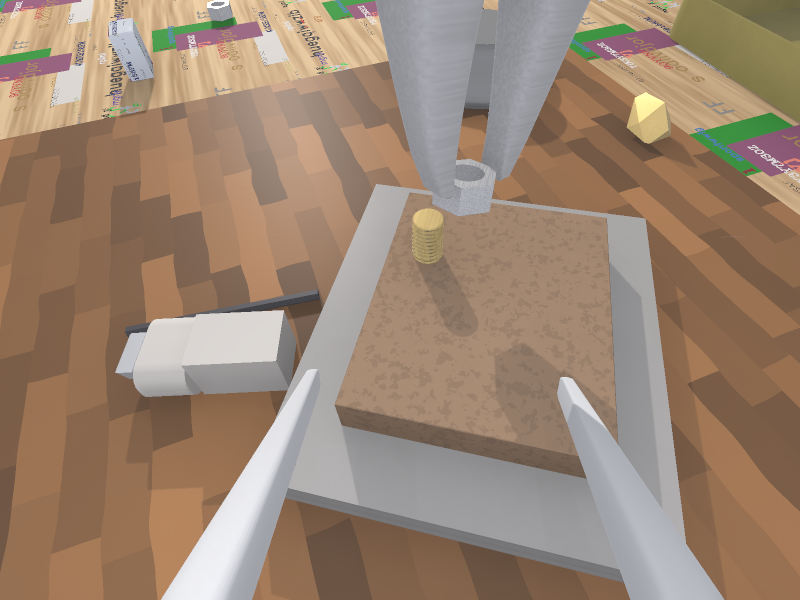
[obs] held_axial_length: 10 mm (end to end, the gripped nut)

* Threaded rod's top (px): (428, 218)
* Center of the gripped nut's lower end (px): (462, 200)
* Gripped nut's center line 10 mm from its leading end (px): (466, 173)
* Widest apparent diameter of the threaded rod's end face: 32 px
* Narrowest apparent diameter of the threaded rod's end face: 21 px
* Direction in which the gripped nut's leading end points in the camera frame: [-0.03, 0.75, 0.66]
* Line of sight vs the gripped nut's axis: 62°
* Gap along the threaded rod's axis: 1.03 cm
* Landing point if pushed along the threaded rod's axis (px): (460, 223)
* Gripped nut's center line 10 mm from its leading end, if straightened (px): (464, 176)
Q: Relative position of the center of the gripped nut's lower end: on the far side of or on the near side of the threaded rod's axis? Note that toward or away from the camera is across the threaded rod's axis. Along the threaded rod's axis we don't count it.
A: Near side
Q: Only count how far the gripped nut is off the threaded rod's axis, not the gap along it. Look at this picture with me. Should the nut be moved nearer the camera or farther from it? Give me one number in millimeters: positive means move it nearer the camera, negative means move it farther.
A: -1.9 mm
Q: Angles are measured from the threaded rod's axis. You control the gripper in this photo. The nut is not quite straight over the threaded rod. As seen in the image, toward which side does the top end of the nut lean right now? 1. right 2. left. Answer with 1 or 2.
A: 1
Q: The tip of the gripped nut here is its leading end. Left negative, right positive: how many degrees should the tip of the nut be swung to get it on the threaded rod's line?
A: 2°
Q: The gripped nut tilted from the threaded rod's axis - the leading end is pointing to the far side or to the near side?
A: Near side
